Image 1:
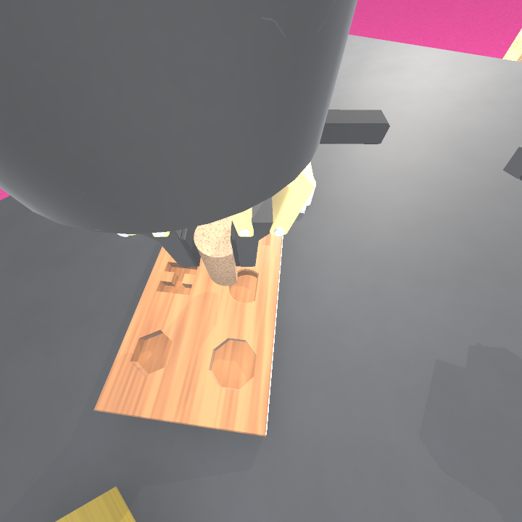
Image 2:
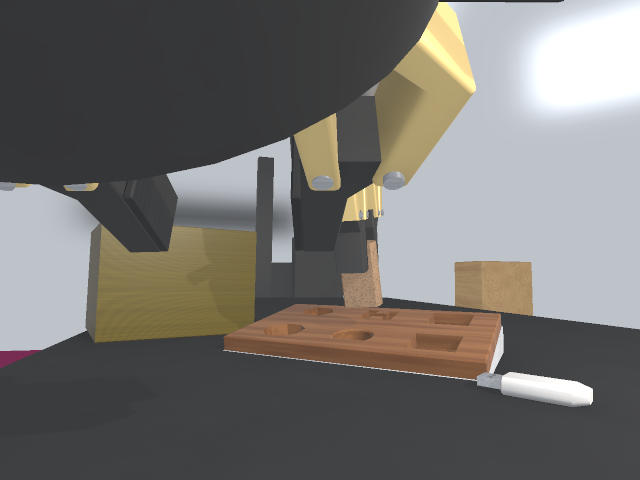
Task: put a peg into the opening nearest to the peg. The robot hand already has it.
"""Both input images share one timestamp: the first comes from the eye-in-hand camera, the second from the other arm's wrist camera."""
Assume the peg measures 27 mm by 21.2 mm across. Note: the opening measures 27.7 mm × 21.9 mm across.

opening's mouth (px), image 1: (245, 285)
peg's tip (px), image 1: (227, 268)
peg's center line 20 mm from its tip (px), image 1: (224, 255)
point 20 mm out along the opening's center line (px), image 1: (244, 275)
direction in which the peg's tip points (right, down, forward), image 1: [-0.05, 0.44, 0.90]
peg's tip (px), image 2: (363, 304)
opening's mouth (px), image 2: (352, 335)
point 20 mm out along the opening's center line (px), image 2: (350, 306)
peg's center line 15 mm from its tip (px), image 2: (361, 283)
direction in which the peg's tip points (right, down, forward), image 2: [0.12, 0.99, 0.09]
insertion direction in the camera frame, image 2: [0.07, 1.00, 0.07]
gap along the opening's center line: 18.6 mm
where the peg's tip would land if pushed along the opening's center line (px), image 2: (365, 330)
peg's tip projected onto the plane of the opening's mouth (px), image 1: (230, 278)

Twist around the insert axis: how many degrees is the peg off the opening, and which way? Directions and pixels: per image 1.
8°, counterclockwise

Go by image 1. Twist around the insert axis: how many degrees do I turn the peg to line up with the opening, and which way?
8°, clockwise

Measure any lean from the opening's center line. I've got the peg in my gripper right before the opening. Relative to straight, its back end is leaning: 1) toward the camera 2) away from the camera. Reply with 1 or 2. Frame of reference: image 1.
1

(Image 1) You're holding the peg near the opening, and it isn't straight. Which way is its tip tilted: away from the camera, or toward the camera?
away

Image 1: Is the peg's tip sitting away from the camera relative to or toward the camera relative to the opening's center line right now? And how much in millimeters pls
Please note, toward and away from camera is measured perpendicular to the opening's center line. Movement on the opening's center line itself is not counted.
9.0 mm away

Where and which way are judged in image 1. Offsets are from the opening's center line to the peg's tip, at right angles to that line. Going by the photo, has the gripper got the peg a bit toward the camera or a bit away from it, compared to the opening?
A bit away from the camera, 9.0 mm.

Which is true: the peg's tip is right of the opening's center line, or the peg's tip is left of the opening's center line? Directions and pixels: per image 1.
left

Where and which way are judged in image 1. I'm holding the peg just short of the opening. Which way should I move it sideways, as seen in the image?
Right.

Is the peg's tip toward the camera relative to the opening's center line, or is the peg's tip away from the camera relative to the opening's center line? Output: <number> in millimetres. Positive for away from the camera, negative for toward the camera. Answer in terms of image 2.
10.7

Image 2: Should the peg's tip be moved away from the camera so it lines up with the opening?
no
